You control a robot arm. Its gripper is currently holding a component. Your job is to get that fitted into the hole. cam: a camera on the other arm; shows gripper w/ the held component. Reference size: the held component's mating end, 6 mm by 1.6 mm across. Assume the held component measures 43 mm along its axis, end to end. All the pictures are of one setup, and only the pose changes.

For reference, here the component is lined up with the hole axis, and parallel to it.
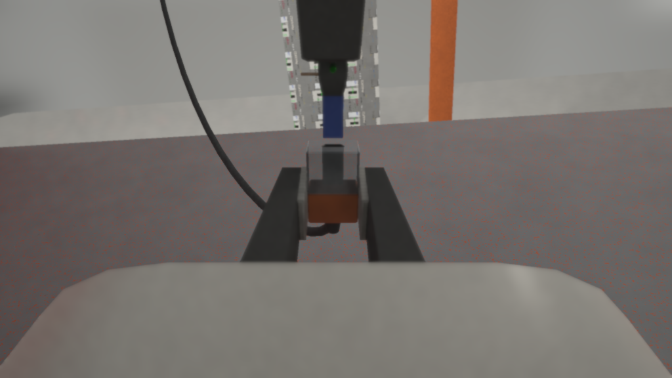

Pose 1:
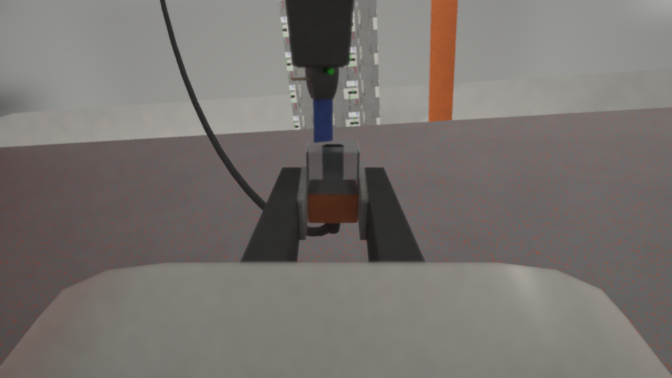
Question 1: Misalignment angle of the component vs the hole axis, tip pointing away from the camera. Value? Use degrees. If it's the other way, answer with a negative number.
-5
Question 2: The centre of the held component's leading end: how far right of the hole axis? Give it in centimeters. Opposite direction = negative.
-0.31
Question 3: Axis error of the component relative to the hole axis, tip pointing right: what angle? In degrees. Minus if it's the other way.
0
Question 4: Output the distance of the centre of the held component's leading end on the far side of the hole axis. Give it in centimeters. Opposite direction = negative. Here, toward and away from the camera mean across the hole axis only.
0.01

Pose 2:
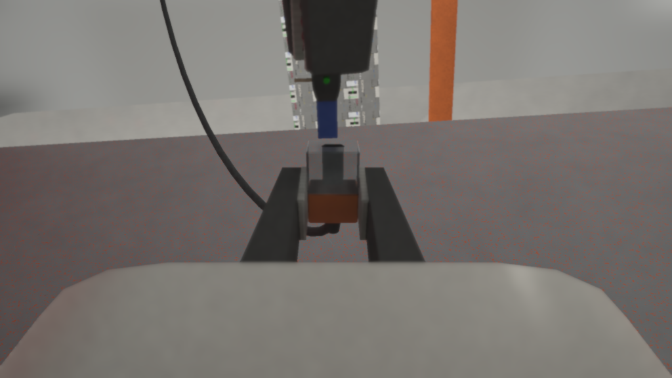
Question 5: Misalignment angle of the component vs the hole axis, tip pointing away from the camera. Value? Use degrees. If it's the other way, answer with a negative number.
11
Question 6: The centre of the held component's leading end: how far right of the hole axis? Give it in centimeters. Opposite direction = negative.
-0.15
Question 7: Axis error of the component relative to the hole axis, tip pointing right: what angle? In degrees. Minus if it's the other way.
1
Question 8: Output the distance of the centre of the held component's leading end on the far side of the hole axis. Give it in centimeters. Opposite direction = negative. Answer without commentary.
0.35

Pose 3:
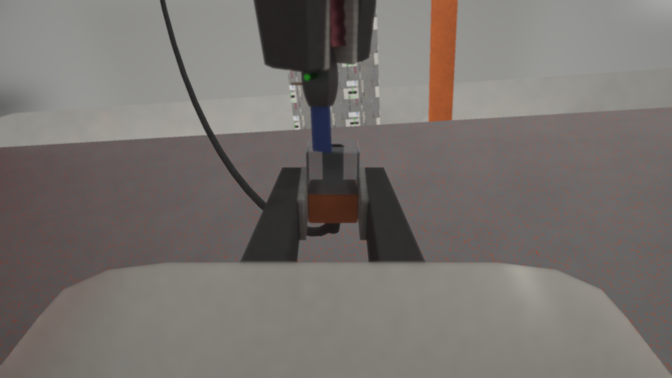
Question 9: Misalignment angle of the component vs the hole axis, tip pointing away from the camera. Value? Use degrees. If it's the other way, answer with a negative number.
-5
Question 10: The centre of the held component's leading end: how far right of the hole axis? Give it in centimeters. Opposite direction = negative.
-0.28
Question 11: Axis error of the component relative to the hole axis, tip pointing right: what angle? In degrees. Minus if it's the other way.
2
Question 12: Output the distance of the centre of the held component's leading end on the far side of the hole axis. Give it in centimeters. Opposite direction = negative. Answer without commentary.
-0.80

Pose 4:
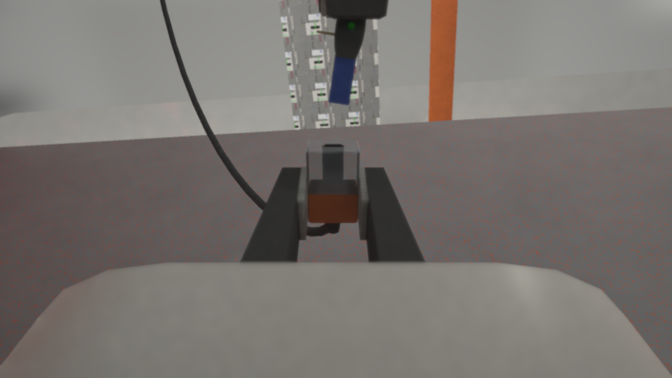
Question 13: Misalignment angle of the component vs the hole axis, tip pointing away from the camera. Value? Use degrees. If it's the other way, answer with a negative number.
-7
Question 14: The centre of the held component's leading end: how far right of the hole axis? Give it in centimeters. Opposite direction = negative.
0.16
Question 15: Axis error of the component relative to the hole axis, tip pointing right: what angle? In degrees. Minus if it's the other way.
-8
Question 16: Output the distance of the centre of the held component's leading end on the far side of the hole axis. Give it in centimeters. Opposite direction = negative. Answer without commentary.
0.12

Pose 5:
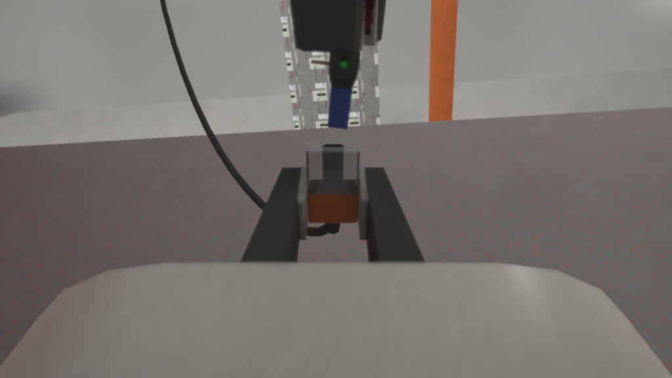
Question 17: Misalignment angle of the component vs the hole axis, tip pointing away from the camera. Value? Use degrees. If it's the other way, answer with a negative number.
9
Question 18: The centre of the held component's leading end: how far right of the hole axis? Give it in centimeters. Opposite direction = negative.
0.14
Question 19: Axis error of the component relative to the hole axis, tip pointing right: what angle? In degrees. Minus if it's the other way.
-5
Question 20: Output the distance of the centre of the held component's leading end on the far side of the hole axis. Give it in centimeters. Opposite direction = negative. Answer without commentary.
0.01

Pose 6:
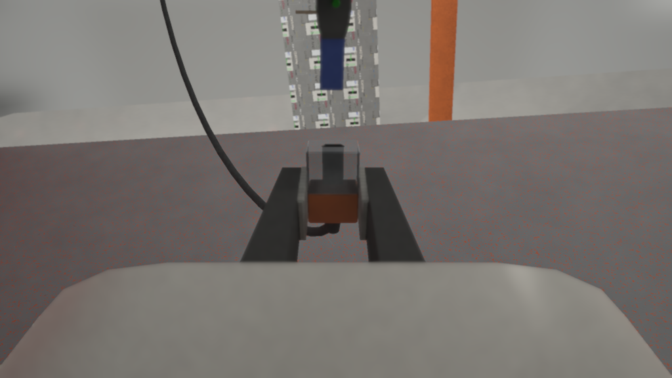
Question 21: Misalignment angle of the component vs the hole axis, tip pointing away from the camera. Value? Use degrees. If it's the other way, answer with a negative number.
2
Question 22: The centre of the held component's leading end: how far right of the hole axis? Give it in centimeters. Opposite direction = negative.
-0.04
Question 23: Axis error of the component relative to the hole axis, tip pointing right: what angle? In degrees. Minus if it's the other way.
-1
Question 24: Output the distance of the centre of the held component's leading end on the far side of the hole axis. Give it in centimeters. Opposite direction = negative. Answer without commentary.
-0.82

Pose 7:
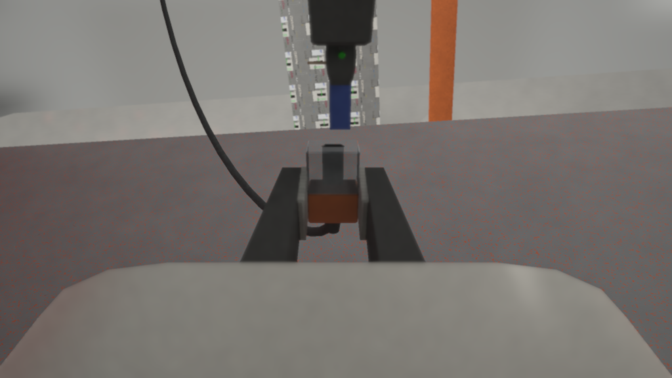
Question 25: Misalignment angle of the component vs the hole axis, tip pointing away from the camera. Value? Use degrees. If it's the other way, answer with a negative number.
-3
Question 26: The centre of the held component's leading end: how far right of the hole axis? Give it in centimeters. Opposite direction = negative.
0.20
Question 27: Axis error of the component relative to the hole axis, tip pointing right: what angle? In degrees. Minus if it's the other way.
0
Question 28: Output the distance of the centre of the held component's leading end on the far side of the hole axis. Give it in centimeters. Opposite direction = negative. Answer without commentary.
-0.23
